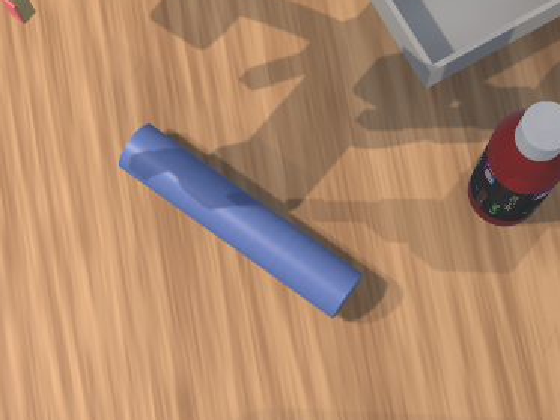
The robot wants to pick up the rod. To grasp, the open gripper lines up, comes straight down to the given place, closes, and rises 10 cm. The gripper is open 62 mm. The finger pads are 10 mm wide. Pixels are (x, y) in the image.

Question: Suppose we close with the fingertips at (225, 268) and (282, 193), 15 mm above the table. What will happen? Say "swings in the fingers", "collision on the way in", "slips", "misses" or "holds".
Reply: holds
